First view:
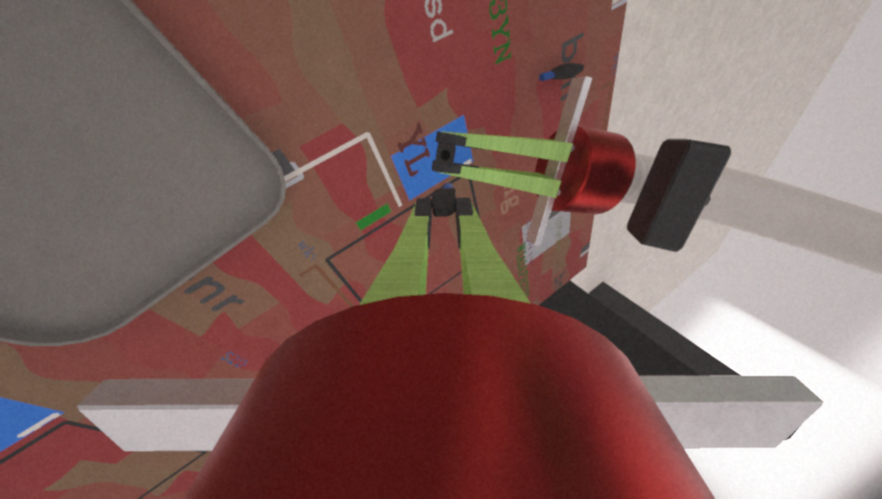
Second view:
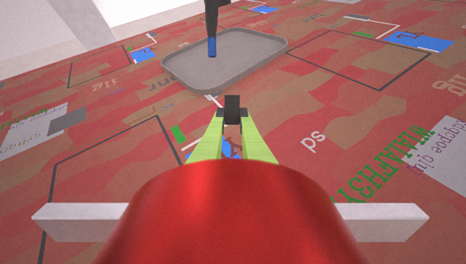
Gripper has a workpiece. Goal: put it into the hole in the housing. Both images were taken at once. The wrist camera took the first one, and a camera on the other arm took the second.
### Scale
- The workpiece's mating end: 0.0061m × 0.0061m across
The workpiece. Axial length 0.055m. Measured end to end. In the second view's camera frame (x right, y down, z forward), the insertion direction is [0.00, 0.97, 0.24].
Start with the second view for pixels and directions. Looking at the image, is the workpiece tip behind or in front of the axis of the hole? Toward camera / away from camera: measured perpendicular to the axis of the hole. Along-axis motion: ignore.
In front
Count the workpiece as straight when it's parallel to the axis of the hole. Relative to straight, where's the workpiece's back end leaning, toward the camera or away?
It's leaning away from the camera.
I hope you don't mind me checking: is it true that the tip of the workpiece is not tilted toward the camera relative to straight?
No
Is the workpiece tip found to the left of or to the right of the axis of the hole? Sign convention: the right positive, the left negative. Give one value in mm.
-15.5
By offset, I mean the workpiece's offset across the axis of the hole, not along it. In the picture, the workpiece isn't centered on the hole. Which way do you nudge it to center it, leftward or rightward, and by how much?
Rightward, 15.5 mm
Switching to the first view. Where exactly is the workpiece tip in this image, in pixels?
(447, 187)
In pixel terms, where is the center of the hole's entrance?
(445, 155)
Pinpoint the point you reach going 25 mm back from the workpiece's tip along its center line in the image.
(445, 197)
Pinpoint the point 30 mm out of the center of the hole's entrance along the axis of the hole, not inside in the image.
(444, 160)
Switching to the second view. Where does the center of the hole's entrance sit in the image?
(232, 94)
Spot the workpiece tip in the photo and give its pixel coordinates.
(212, 56)
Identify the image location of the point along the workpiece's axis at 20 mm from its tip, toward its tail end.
(211, 27)
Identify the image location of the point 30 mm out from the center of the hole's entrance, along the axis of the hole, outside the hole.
(232, 55)
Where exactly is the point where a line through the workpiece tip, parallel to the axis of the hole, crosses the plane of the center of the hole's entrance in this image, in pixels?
(213, 94)
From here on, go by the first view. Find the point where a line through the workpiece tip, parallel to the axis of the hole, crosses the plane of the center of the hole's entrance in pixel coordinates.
(447, 179)
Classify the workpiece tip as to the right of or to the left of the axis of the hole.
Right
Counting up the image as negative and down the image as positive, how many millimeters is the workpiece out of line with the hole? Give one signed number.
+15.7 mm
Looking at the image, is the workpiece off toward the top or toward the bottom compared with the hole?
It's off toward the bottom of the image.
